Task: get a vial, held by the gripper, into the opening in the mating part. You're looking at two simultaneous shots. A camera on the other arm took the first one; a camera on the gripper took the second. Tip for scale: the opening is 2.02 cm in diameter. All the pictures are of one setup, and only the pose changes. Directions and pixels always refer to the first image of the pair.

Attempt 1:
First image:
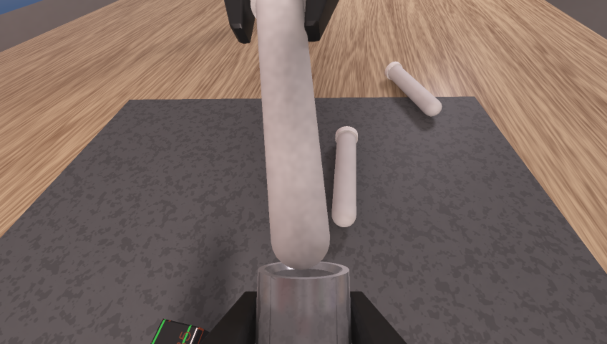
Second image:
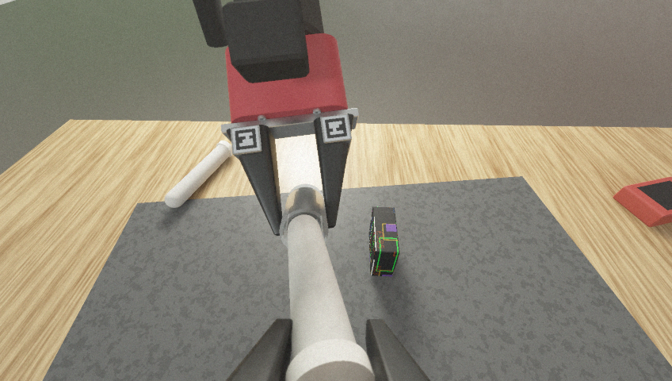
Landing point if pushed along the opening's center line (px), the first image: [303, 271]
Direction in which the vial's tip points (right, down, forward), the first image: [0.09, 0.97, -0.20]

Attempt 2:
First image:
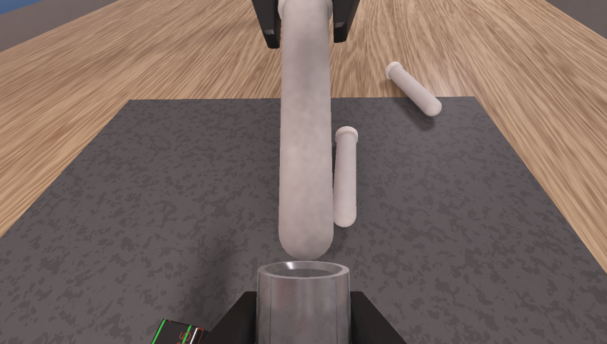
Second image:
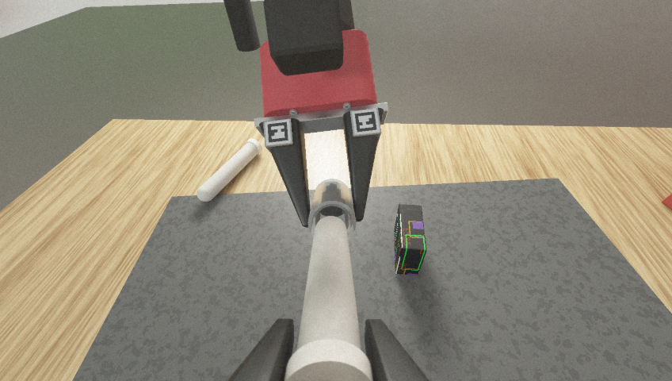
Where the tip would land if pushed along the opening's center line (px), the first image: [306, 268]
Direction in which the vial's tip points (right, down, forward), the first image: [0.00, 0.98, -0.19]

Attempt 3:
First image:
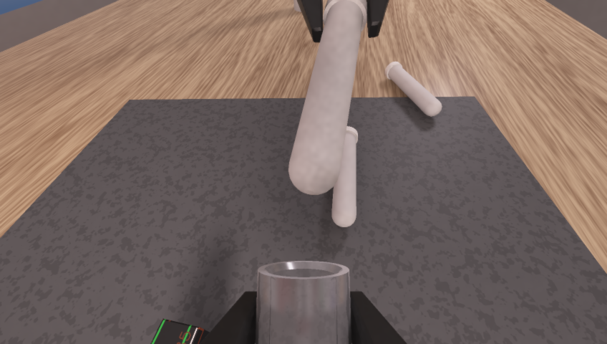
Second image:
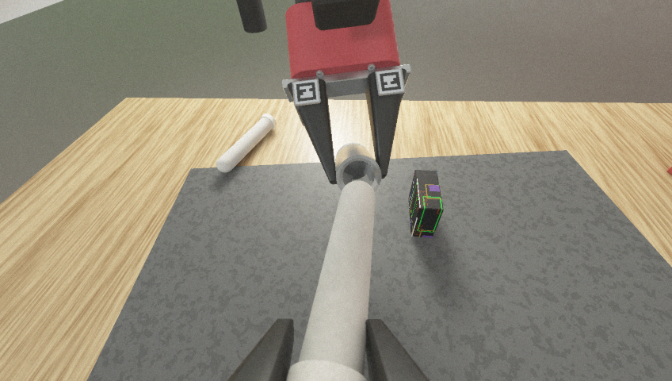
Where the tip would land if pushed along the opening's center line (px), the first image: [309, 268]
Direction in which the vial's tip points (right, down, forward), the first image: [-0.20, 0.88, -0.42]

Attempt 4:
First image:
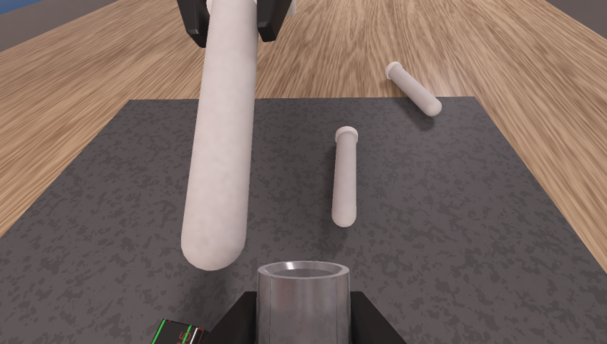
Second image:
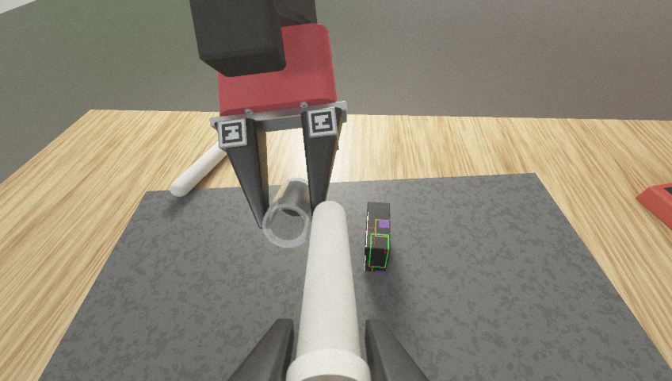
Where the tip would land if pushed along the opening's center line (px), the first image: [211, 273]
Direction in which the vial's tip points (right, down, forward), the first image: [0.00, 0.96, -0.26]

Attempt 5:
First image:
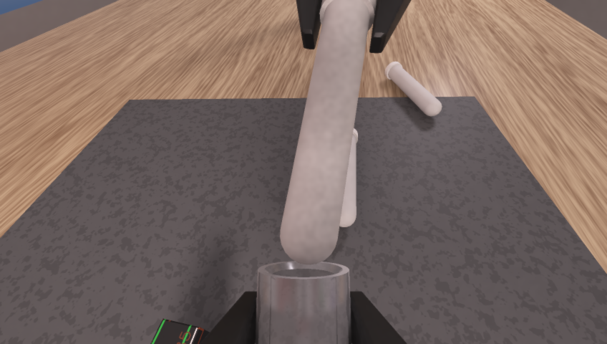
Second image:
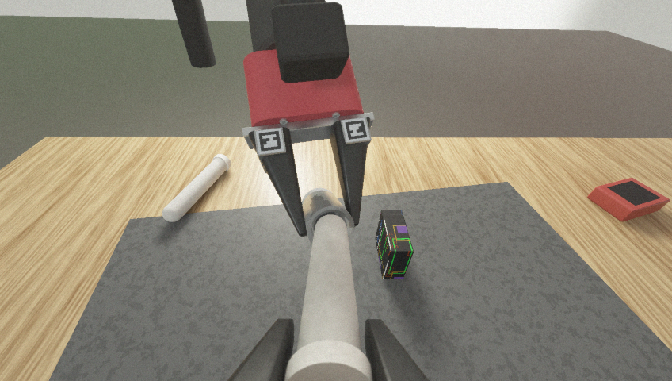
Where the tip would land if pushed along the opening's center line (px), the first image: [303, 270]
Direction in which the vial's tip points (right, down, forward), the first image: [-0.18, 0.95, -0.24]
